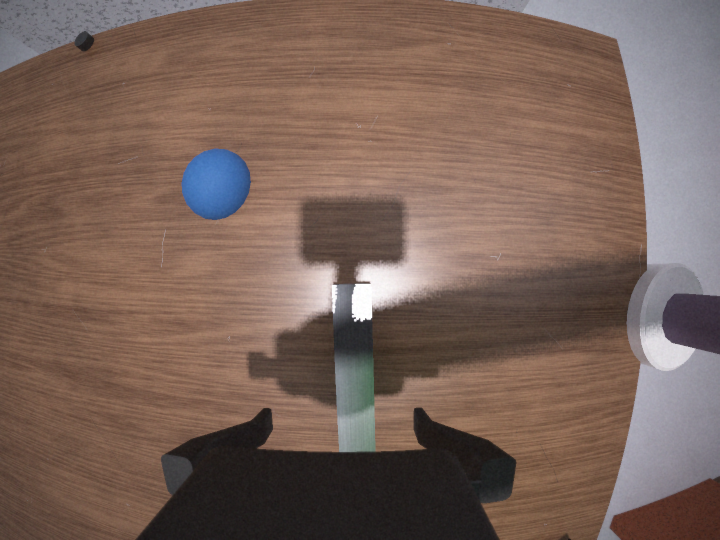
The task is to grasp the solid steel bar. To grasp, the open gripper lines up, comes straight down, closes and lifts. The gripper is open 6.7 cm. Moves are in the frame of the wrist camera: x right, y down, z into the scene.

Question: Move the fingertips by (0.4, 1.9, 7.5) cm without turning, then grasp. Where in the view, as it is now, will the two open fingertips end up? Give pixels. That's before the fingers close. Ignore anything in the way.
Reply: (304, 403) and (403, 402)

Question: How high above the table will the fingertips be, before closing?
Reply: 0.6 cm

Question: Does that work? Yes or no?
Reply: Yes
